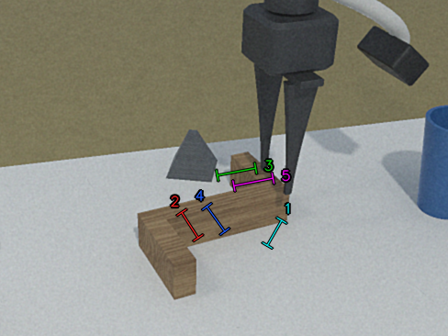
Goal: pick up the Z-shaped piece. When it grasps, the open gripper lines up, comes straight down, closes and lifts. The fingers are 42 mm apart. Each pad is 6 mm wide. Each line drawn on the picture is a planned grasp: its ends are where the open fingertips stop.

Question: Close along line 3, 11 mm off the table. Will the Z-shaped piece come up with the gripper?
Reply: No.
